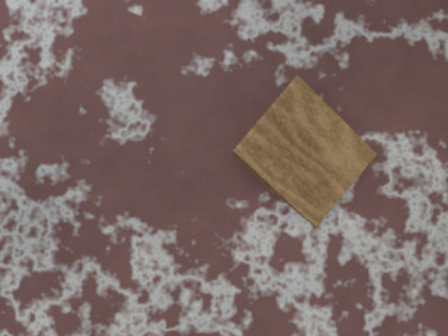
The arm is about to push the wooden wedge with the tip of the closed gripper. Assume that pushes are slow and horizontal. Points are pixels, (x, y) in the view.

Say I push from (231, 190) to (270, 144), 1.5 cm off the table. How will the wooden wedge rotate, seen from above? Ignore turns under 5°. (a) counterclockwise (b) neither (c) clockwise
c
